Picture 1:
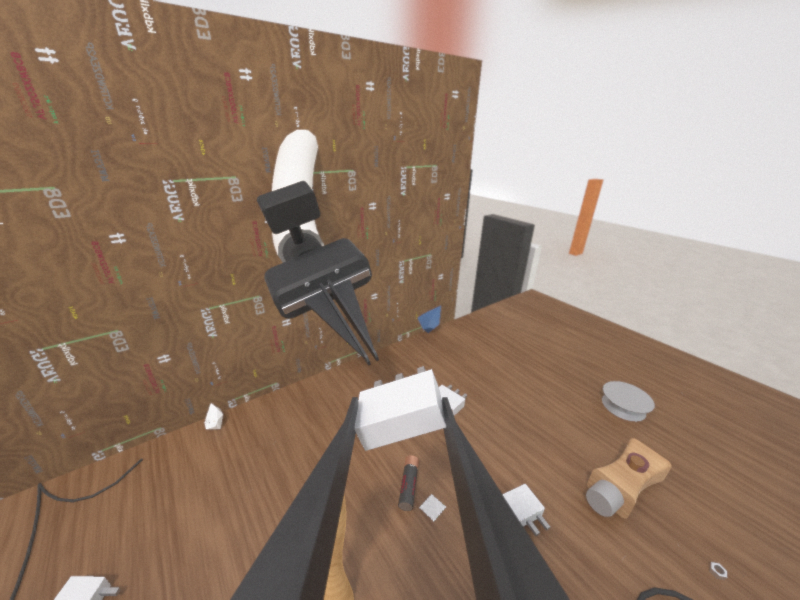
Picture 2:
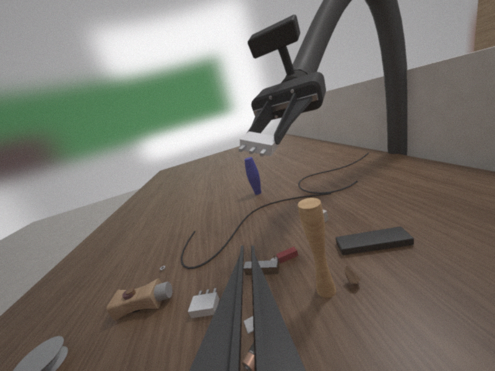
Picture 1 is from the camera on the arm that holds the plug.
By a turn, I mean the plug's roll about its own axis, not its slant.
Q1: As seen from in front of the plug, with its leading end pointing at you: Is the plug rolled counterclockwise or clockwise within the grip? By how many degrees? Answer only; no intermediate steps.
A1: Clockwise, 20°
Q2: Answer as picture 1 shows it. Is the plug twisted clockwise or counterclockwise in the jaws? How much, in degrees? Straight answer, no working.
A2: Counterclockwise, 20°
